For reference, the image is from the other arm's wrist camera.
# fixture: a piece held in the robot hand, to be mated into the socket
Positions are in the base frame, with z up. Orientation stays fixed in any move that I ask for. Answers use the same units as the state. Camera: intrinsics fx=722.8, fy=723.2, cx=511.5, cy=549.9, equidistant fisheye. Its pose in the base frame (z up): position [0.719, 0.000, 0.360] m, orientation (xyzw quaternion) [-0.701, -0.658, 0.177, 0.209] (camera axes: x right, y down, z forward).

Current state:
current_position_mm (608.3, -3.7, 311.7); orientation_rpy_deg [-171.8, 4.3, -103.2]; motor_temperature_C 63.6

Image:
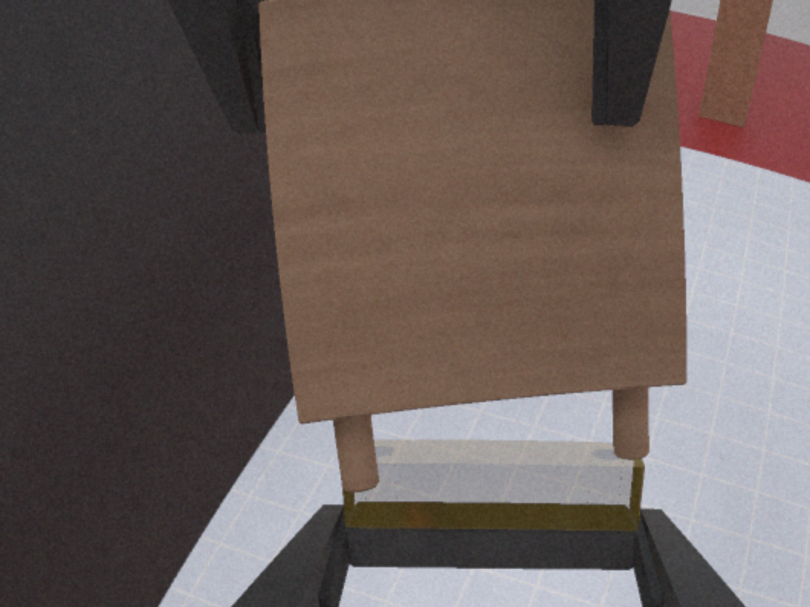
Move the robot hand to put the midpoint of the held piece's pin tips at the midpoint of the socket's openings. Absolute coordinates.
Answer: (590.0, -3.7, 294.6)
